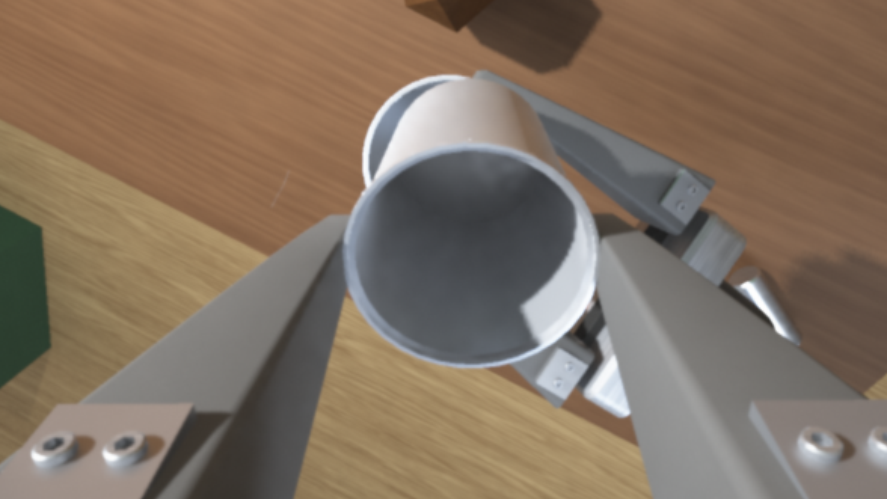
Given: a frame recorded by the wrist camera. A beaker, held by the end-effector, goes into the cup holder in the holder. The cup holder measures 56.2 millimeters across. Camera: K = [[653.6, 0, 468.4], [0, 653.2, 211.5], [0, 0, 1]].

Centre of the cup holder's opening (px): [450, 162]
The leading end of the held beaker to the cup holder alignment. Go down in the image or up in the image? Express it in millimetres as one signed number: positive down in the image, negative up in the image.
3
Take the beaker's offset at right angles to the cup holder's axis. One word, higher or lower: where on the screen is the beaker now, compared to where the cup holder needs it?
higher
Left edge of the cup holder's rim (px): [368, 163]
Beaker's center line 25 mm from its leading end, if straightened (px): [483, 158]
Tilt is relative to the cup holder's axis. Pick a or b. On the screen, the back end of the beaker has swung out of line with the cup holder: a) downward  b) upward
a
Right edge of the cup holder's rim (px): [529, 162]
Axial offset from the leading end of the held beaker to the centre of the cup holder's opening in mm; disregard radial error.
Can't tell exactly from nearly end-on: probably 0 to 23 mm. A side view would settle it.
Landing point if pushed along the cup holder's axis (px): [465, 154]
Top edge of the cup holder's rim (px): [450, 80]
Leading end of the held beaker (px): [470, 155]
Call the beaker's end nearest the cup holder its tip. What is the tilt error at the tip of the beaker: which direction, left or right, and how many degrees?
Right, 8.2°
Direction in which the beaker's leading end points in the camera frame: [0.00, -0.42, 0.91]
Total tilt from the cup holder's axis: 19.9°
